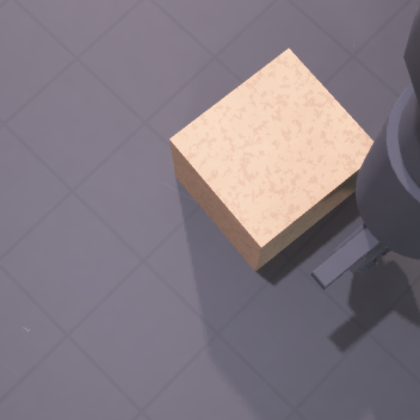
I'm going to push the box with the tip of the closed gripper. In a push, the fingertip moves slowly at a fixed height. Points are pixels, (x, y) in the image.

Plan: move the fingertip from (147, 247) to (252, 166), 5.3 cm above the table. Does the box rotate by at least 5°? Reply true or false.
false
